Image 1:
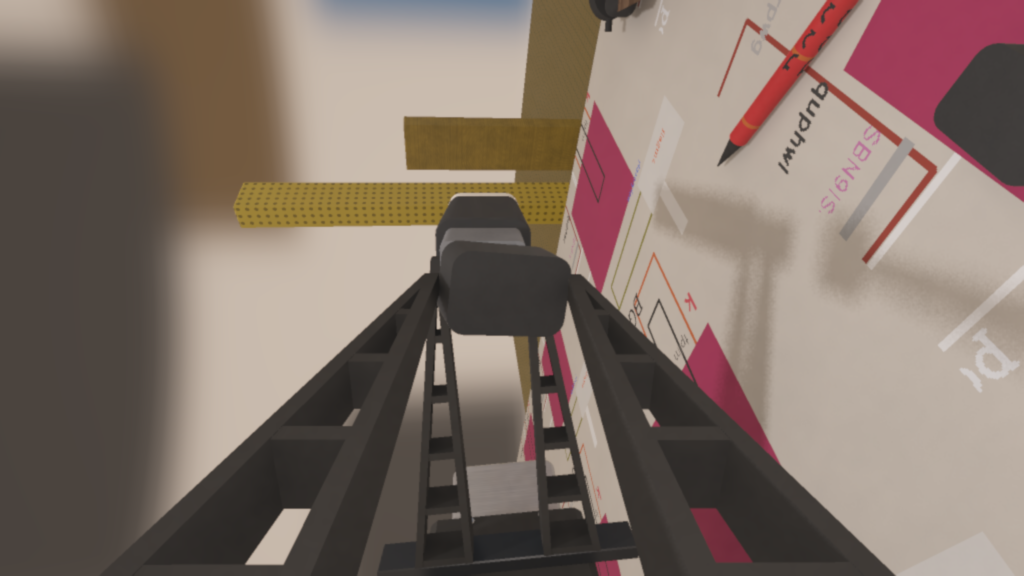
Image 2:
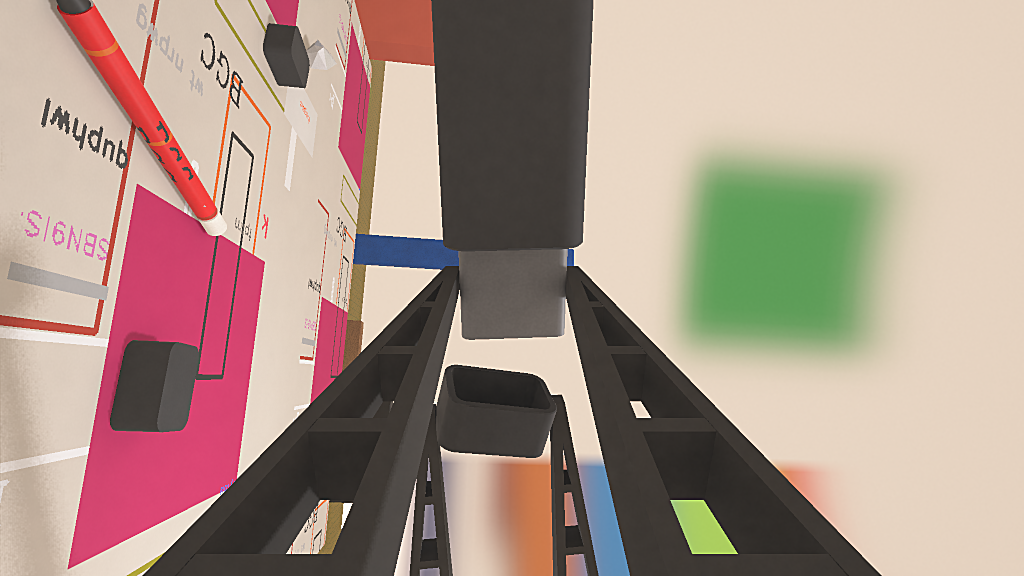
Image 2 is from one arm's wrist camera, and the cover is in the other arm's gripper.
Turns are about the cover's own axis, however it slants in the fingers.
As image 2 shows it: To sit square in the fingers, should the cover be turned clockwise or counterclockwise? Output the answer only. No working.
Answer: clockwise

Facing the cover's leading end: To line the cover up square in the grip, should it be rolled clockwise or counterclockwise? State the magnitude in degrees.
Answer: clockwise, 7 degrees

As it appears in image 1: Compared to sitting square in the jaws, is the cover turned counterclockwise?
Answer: no
